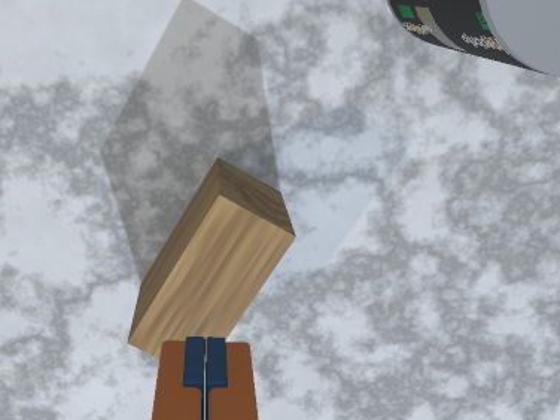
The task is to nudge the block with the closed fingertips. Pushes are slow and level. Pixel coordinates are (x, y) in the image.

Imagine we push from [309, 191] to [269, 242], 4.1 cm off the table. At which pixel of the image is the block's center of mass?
[208, 263]

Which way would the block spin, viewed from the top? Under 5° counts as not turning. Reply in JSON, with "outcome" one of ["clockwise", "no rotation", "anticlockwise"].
{"outcome": "clockwise"}
